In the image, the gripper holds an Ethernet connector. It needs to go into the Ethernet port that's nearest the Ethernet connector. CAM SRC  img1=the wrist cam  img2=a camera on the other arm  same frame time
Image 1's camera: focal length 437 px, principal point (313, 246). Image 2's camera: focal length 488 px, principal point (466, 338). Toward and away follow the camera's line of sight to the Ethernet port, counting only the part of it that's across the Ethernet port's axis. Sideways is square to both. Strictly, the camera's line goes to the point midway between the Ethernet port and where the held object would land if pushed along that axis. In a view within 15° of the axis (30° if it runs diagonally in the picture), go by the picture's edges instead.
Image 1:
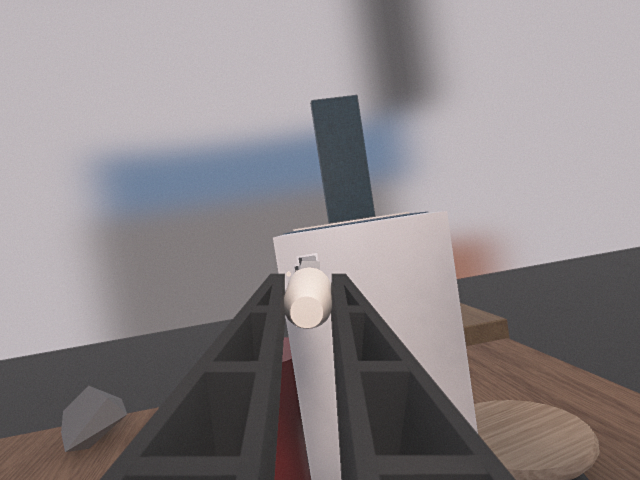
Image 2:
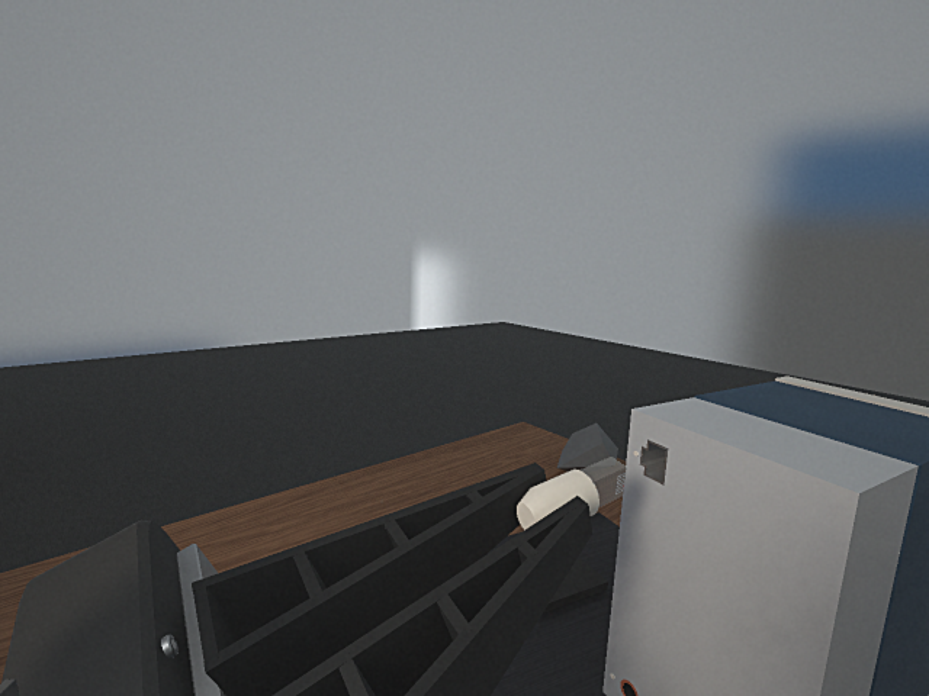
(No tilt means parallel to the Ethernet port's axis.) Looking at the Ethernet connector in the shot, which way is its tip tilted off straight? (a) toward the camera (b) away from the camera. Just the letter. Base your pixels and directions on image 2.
a
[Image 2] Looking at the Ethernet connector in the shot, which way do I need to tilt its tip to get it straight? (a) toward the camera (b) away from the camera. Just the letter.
b
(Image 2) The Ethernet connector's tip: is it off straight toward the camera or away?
Toward, by 4°.
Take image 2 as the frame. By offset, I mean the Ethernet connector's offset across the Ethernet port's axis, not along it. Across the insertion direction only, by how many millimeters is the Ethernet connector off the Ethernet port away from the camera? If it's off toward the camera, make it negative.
-1.8 mm
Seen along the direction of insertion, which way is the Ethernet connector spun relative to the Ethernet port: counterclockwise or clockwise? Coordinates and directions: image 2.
It's spun clockwise.
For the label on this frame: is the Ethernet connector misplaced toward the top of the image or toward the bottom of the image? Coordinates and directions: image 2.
Bottom
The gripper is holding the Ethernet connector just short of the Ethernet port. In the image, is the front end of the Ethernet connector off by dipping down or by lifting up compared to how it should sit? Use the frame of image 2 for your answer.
up
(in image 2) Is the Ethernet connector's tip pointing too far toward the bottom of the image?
No
